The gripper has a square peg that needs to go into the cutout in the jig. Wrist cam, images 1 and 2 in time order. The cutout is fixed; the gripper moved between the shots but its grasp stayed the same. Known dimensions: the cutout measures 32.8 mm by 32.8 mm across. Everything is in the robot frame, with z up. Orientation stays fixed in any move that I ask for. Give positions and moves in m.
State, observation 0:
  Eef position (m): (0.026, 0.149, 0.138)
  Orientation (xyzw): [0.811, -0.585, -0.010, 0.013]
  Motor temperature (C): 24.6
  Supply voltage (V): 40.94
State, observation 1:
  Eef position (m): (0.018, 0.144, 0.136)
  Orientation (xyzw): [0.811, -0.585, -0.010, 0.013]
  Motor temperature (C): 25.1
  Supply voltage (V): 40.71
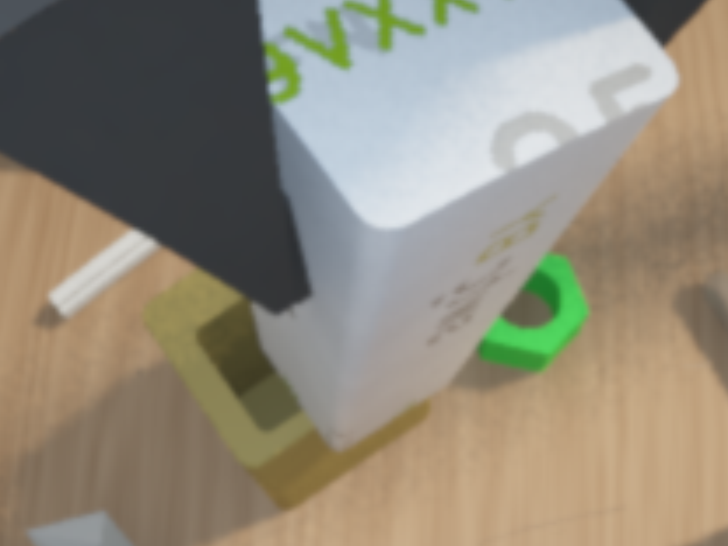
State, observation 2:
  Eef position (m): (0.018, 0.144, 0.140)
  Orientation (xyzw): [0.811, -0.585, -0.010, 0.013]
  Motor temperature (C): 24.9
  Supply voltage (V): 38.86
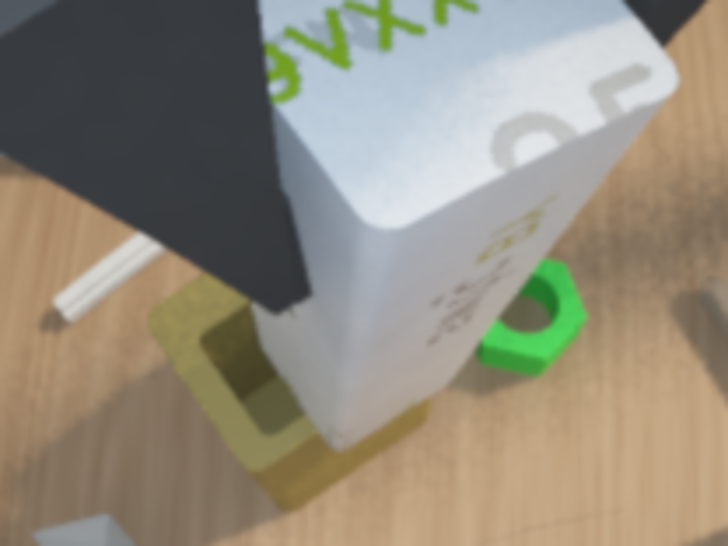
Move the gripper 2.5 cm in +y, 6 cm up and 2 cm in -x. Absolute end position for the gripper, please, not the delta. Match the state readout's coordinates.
(-0.002, 0.169, 0.200)
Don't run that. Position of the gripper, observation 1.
(0.018, 0.144, 0.136)
